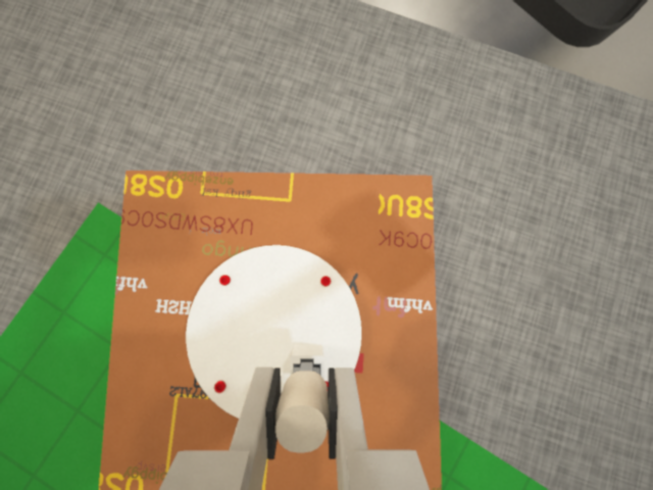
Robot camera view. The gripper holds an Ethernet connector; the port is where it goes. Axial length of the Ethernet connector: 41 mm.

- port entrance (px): (307, 372)
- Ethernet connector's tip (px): (306, 375)
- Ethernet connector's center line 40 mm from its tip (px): (301, 426)
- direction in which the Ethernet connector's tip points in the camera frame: [-0.02, 0.10, 0.99]
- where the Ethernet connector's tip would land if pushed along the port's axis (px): (306, 372)
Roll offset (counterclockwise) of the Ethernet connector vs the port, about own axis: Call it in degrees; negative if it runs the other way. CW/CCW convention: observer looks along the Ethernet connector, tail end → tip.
0
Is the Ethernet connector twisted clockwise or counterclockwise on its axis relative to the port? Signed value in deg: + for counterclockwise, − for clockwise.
0
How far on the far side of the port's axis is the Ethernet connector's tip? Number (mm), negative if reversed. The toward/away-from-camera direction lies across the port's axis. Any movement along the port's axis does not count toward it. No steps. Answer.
0
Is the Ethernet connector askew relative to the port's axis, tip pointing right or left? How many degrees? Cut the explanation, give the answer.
0 degrees
